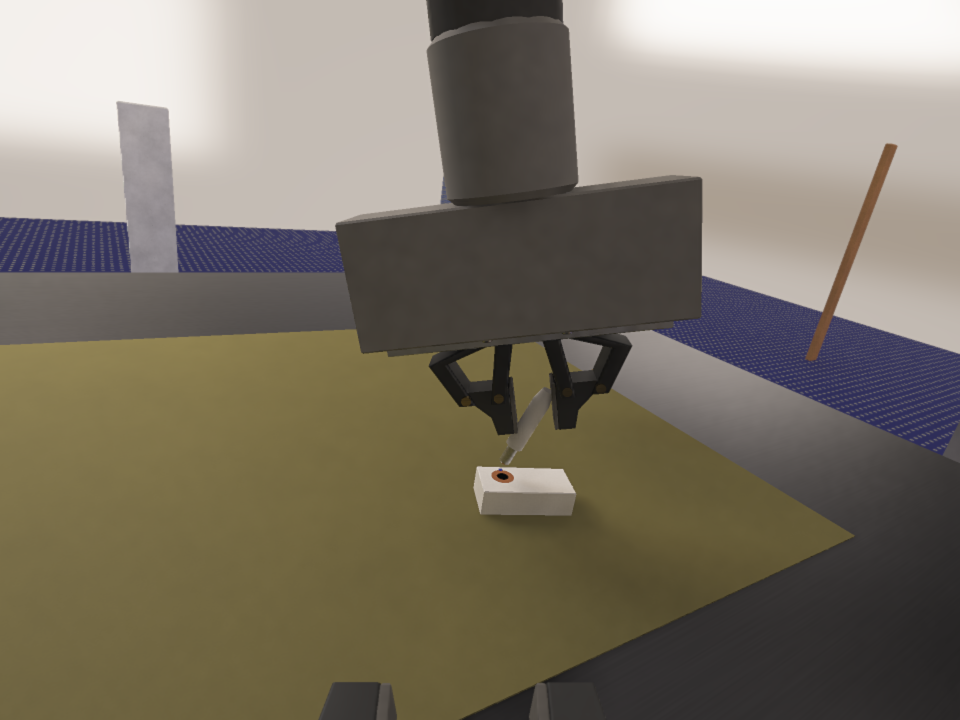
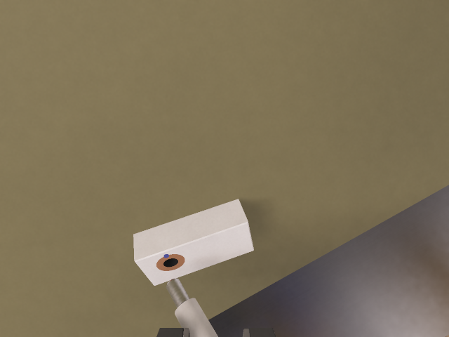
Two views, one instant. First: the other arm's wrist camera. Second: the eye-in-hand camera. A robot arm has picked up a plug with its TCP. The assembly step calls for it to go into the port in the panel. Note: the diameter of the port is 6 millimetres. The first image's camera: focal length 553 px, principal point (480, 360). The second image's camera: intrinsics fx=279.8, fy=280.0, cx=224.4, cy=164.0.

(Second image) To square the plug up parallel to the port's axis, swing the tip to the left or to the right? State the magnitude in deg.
19° right
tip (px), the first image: (503, 462)
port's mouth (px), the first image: (502, 476)
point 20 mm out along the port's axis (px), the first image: (508, 441)
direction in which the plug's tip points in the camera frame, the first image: [-0.45, 0.82, 0.36]
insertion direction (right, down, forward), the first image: [-0.14, 0.92, 0.36]
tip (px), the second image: (171, 281)
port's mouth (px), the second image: (170, 262)
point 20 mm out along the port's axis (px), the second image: (177, 312)
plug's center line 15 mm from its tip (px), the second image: (190, 316)
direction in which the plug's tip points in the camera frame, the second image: [-0.57, -0.56, 0.61]
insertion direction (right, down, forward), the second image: [-0.27, -0.62, 0.74]
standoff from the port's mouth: 8.2 mm
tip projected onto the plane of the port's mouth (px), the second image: (169, 263)
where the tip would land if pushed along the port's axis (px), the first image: (501, 476)
